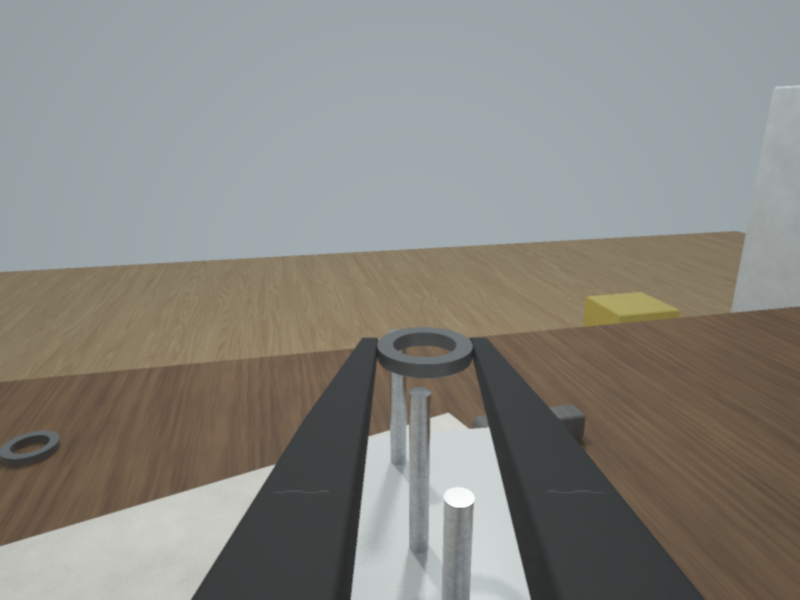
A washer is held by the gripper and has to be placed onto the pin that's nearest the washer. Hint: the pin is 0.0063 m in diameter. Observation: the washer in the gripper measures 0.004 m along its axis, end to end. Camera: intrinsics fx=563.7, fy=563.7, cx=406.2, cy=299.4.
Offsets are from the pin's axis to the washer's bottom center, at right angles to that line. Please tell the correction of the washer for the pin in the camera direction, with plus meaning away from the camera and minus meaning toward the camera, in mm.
-4.0 mm

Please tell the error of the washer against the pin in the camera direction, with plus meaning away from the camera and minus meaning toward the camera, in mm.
+4.0 mm

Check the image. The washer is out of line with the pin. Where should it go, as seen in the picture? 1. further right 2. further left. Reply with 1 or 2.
2

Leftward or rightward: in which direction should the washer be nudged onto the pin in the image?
Leftward

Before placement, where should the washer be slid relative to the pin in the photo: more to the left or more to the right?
It should be slid more to the left.
